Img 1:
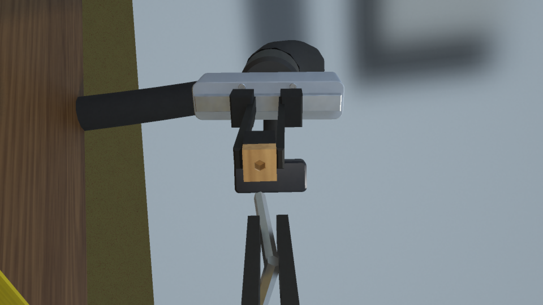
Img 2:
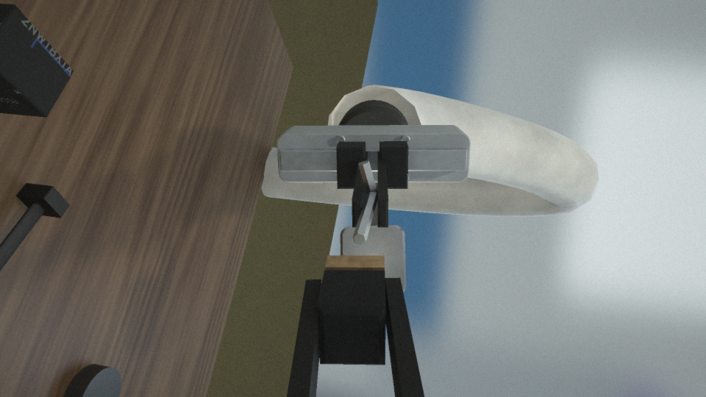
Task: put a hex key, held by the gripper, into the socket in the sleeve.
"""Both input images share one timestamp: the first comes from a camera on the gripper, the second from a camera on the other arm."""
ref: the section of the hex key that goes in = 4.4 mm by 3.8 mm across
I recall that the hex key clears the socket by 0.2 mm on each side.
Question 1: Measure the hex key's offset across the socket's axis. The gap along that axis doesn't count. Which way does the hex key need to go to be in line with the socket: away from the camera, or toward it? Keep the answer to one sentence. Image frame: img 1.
It needs to go toward the camera.

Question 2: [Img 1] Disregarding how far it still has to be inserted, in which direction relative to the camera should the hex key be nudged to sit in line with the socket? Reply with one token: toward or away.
toward

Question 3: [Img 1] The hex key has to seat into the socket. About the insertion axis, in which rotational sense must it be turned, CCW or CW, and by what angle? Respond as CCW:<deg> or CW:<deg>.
CCW:15

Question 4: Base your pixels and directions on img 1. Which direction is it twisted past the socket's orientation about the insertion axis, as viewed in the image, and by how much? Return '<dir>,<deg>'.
clockwise,15

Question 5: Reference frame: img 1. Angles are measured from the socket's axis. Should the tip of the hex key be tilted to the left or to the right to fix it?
The tip should be tilted to the right.
